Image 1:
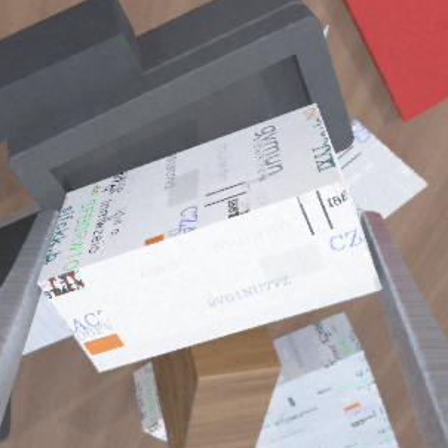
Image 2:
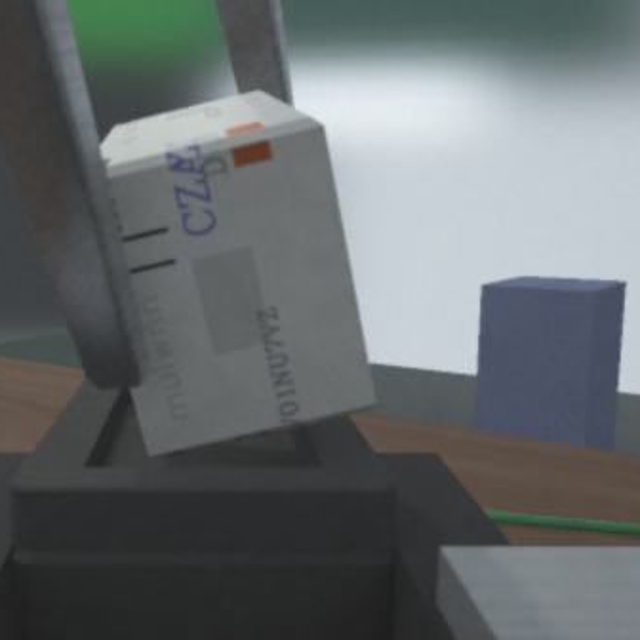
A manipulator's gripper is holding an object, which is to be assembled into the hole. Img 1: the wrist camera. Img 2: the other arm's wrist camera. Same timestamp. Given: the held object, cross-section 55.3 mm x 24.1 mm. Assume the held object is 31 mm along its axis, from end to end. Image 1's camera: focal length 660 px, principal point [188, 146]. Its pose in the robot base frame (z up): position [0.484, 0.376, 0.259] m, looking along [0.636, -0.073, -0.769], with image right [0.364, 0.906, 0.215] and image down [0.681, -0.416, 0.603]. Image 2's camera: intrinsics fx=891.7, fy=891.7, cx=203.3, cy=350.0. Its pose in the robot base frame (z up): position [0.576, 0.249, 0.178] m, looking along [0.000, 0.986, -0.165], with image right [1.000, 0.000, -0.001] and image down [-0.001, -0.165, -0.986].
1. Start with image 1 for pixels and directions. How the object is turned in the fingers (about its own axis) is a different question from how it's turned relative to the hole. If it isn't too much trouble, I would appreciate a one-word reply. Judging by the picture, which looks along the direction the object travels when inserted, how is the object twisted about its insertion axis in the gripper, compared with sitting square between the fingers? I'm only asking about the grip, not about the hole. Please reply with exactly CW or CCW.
CCW
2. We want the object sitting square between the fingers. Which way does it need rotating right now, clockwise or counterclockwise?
It needs rotating clockwise, by 23°.
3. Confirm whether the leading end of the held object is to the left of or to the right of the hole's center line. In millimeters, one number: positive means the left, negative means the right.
-0.2
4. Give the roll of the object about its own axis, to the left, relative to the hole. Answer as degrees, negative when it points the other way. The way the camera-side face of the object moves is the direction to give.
1
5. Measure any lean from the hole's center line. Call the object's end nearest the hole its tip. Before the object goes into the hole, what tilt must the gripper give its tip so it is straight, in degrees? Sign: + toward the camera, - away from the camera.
+13°
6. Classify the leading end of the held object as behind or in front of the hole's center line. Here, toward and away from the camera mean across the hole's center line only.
behind
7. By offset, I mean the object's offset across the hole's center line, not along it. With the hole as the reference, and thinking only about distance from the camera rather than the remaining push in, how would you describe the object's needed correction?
Closer to the camera
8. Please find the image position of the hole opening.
[192, 153]
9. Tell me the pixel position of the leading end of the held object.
[208, 192]
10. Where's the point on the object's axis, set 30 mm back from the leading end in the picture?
[208, 287]
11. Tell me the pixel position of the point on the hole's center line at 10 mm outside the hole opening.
[203, 182]
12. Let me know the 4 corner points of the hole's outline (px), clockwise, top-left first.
[48, 170], [295, 53], [324, 137], [102, 240]
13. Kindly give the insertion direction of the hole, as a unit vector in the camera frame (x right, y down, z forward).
[-0.23, -0.60, 0.77]
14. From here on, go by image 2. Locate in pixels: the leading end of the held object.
[244, 352]
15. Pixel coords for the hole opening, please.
[203, 409]
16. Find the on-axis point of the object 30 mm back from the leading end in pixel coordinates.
[190, 126]
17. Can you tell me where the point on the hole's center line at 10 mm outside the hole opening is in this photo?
[203, 335]
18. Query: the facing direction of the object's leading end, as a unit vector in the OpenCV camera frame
[0.23, 0.92, 0.32]
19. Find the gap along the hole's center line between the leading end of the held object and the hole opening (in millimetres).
7.8 mm
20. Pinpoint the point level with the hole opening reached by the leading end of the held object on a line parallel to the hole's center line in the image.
[243, 409]
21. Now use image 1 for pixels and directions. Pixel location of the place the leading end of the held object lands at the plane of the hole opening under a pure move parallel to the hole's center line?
[199, 170]
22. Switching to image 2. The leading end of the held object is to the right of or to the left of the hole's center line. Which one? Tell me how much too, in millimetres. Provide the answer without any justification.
right, 5.4 mm
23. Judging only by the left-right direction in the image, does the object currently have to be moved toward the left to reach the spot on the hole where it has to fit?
Yes
